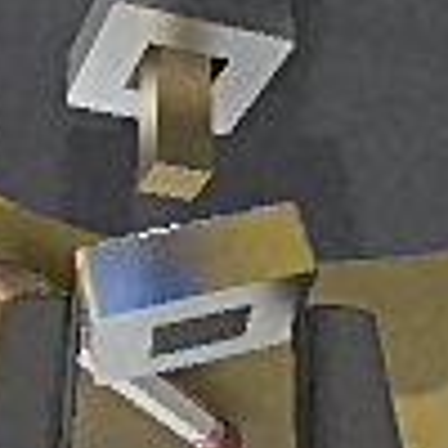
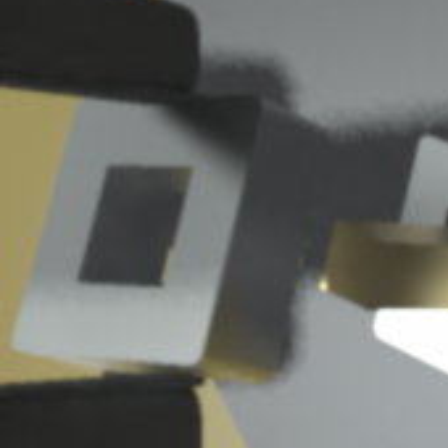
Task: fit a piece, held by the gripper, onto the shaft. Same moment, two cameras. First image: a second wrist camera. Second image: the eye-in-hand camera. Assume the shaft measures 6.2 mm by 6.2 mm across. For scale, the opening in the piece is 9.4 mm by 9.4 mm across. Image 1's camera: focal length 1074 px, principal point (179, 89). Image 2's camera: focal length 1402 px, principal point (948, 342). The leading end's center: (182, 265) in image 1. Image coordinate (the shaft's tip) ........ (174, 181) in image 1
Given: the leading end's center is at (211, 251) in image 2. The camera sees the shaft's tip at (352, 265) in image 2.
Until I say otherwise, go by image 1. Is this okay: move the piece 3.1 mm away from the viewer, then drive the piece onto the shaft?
Not yet. Swing the piece's rear end 15 degrees to the left and 4 degrees toward the viewer, pivoting on its leading end. Turn it 17 degrees clockwise, as seen from its rear end. Then make that move, and push it straight on.

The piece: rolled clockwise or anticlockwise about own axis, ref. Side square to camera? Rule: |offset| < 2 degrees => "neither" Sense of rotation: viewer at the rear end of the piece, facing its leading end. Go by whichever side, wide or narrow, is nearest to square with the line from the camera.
Clockwise
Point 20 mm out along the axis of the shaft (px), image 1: (171, 368)
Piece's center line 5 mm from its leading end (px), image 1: (195, 313)
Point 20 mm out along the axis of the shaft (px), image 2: (124, 259)
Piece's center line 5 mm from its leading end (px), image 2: (155, 232)
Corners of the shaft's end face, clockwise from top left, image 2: (336, 219), (385, 241), (369, 311), (320, 287)
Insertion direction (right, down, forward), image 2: [0.44, -0.03, 0.90]
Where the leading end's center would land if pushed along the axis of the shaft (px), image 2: (326, 255)
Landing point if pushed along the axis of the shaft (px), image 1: (183, 167)

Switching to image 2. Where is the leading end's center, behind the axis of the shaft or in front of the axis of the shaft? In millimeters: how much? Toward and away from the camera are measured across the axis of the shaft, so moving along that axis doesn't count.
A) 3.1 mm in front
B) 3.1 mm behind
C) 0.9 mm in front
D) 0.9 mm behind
B

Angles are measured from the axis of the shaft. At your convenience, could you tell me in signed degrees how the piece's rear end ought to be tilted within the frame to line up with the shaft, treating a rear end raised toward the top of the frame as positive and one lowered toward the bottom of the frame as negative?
-15°

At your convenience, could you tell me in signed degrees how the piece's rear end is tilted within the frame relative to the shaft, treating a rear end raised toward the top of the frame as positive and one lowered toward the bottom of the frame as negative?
+15°
